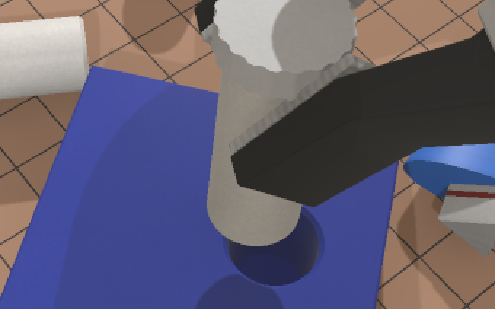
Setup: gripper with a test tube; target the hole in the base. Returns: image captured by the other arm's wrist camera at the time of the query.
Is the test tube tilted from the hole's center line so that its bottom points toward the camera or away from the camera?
Toward

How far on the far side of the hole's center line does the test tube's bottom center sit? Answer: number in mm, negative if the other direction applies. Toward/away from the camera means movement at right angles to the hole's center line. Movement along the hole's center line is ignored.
0

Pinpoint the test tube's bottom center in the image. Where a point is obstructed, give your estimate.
[253, 208]

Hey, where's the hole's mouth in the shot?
[273, 241]

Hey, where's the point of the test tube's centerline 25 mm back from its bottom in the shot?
[266, 132]

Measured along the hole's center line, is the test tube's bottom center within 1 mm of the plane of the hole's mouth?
No

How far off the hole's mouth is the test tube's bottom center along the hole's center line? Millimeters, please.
11 mm

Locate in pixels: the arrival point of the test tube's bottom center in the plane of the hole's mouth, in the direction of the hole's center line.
[249, 236]
